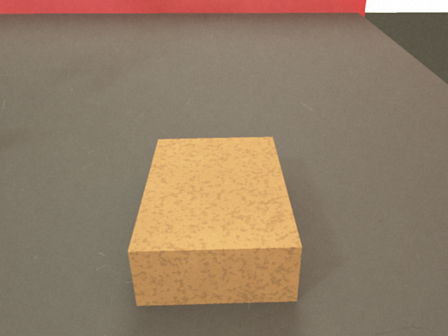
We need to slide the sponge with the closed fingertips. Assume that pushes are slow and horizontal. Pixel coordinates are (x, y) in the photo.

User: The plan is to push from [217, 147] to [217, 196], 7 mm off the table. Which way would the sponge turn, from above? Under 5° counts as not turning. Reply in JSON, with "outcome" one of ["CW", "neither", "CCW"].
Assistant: {"outcome": "neither"}
